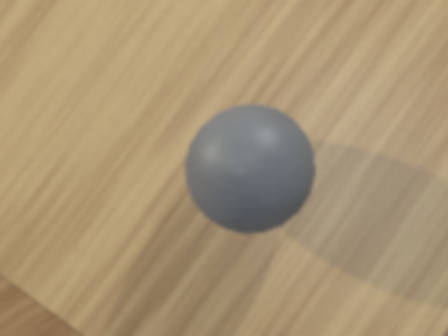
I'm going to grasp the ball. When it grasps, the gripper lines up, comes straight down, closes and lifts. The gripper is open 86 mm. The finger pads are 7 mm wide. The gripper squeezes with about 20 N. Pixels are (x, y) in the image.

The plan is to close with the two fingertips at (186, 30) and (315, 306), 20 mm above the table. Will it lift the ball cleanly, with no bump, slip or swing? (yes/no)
yes
